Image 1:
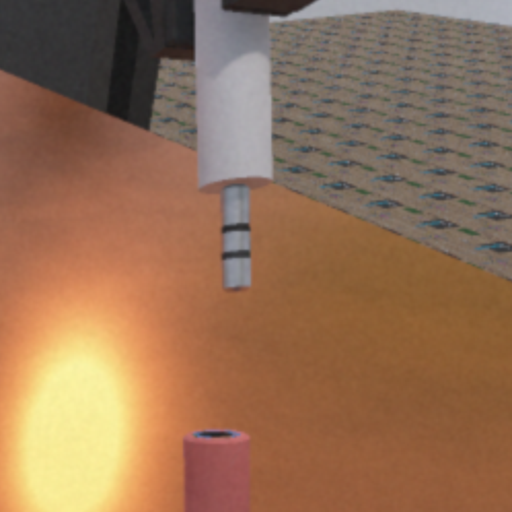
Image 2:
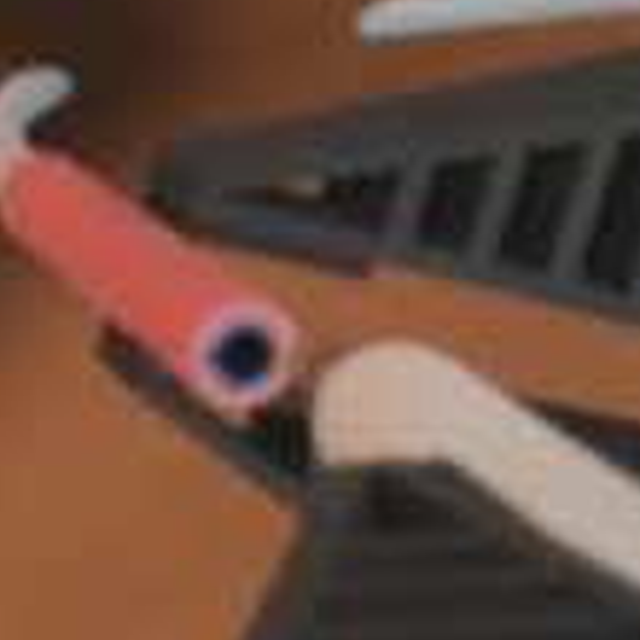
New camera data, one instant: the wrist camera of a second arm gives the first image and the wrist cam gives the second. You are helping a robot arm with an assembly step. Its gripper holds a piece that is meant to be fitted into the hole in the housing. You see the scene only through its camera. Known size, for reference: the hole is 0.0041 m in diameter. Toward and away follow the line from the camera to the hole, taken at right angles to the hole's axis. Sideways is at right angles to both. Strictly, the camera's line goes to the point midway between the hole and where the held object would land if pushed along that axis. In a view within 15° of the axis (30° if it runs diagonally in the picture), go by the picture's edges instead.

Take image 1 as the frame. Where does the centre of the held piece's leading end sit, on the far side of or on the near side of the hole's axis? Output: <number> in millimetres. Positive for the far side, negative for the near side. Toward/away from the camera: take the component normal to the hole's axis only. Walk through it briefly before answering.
Image 1: tip at (236, 291), hole at (215, 434)
Image 2: tip at (314, 359), hole at (244, 355)
Let g be the gap along the axis, d the offset away from image 1's camera, and s the offset to the right in image 1
s ≈ 2.6 mm
In image 1 it looks 18.9 mm out along the axis: 0.98 g + 0.19 d = 18.9
In image 2 it looks 3.2 mm out along the axis: 0.5 g - 0.87 d - 0.03 s = 3.2
Solving: g = 18.0 mm, d = 6.6 mm
Final answer: 6.6
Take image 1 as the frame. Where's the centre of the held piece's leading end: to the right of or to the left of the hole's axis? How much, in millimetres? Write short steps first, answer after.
Tip at (236, 291), hole at (215, 434)
Gap along the axis ≈ 18.0 mm
Pushed straight in, it lands at (237, 425)
Its miss has a component of 21.6 px right
Scale that way ≈ 8.3 px/mm
Offset = 21.6 / 8.3 = 2.6 mm
Final answer: 2.6 mm right
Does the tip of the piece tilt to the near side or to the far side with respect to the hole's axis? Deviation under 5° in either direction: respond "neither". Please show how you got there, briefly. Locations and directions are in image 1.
If it were straight, the piece would be seen about 88° from end-on
It's seen about 96° from end-on
Its back end leans 96 - 88 = 8° to the far side, so its tip points to the near side
Final answer: Near side
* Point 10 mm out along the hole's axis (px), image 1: (215, 358)
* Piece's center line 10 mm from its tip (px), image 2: (370, 402)
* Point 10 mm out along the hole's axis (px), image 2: (309, 405)
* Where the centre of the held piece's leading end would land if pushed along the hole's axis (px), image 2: (196, 273)
